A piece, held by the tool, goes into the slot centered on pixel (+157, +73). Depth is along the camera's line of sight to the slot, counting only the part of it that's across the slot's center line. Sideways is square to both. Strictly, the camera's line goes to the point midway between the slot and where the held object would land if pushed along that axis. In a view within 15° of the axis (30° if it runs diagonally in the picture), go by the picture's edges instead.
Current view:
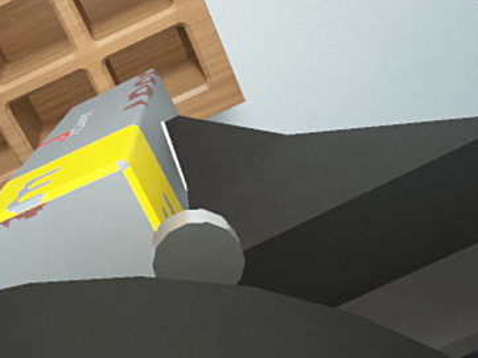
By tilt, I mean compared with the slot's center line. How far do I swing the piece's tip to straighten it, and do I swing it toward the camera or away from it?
13°, toward the camera
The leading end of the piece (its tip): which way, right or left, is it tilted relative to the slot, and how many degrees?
Right, 10°
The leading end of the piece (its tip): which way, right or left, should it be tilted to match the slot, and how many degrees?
Left, 10°
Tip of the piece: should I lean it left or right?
Left.
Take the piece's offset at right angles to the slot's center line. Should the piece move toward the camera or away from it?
toward
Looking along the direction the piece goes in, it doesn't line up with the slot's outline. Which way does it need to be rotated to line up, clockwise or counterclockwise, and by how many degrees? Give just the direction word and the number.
clockwise 4
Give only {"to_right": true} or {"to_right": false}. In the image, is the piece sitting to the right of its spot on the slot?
{"to_right": false}
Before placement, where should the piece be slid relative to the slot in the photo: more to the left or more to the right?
It should be slid more to the right.
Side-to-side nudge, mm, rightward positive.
12.5 mm
